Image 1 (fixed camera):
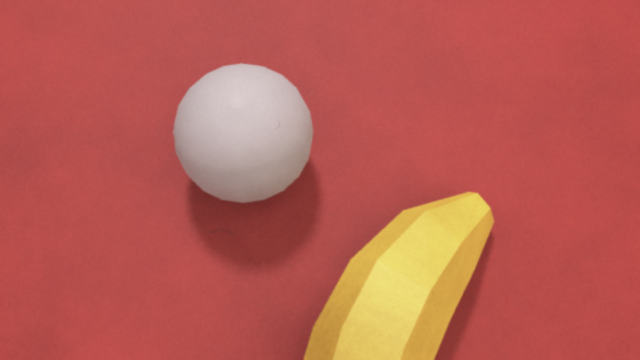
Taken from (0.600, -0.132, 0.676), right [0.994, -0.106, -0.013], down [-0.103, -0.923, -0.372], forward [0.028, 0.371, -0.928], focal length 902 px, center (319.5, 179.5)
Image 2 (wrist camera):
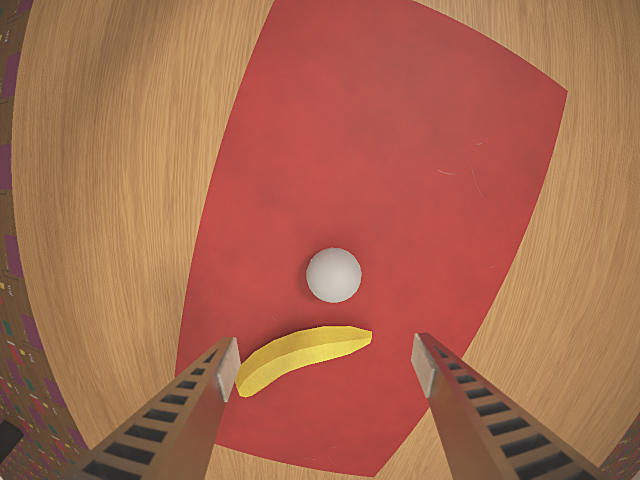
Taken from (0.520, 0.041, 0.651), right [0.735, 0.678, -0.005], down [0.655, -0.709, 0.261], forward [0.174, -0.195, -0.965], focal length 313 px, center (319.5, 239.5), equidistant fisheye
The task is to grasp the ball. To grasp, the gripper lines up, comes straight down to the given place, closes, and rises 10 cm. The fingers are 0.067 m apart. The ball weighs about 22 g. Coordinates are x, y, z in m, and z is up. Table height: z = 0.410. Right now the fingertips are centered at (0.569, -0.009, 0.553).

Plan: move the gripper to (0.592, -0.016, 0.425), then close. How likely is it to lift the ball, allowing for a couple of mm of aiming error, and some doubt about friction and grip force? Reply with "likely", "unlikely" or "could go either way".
likely

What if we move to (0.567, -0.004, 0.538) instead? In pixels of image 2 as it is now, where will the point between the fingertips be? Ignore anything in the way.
(331, 320)

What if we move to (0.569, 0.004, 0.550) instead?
(349, 325)

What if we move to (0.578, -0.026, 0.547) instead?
(314, 378)

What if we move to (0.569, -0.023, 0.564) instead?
(298, 390)

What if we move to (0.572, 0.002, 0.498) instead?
(342, 281)

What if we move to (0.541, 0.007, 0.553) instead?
(297, 277)

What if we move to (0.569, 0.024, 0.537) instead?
(383, 275)

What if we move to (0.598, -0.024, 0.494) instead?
(344, 335)
